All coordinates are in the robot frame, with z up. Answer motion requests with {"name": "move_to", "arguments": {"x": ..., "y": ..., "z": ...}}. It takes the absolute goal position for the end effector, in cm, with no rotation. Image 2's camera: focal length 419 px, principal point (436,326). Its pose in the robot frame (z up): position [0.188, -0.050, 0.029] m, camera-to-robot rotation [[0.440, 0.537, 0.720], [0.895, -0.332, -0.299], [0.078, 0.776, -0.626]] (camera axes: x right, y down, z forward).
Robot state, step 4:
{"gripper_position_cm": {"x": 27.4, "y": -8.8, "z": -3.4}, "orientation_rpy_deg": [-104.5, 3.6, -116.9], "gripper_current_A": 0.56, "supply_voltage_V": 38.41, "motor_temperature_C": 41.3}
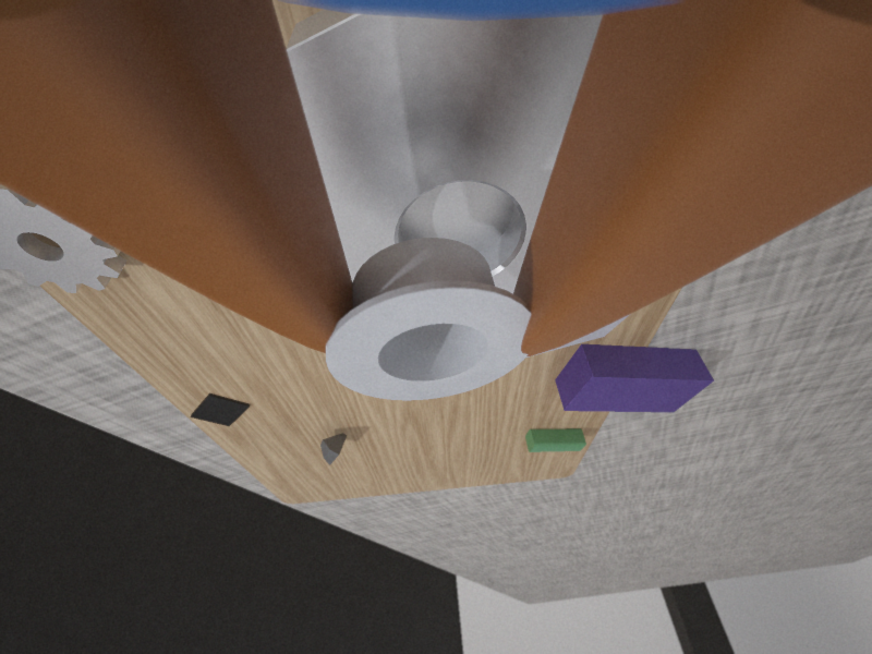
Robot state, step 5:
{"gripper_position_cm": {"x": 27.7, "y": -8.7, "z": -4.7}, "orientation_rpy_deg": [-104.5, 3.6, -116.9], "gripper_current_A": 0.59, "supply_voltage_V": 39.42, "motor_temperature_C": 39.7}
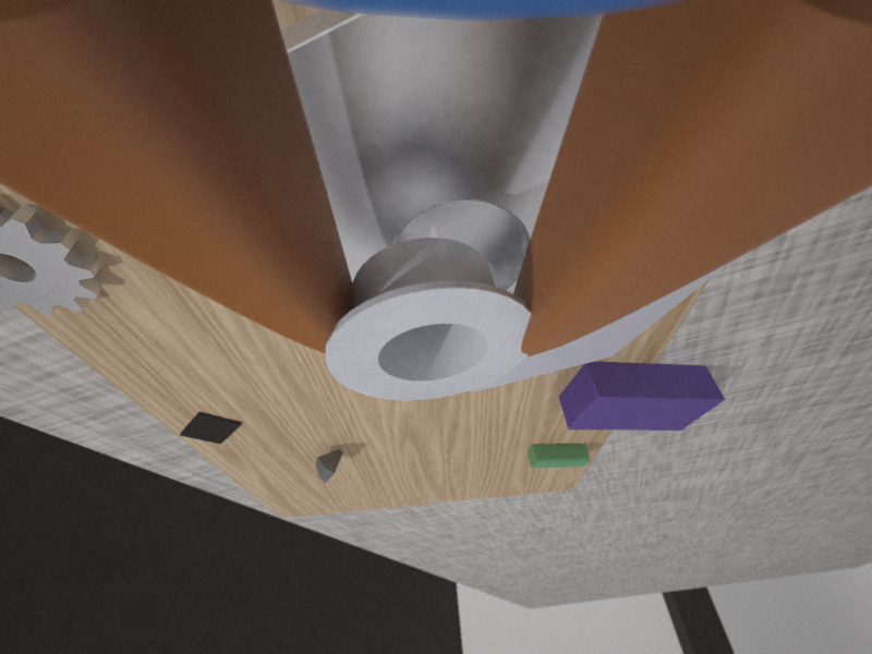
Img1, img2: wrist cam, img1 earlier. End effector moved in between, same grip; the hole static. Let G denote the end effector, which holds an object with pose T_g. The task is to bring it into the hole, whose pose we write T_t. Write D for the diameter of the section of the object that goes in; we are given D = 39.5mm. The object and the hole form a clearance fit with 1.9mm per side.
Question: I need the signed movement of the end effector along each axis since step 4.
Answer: {"x": 0.3, "y": 0.1, "z": -1.3}
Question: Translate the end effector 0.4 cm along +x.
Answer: {"name": "move_to", "arguments": {"x": 28.1, "y": -8.7, "z": -4.7}}
